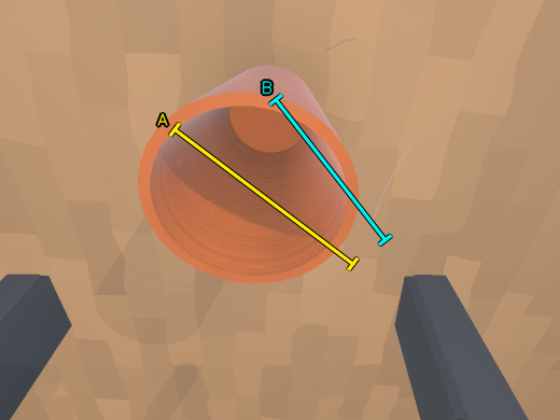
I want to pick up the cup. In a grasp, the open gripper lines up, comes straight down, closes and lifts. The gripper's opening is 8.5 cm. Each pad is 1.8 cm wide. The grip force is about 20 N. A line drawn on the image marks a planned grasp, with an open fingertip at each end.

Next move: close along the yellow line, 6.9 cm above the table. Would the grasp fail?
Yes.
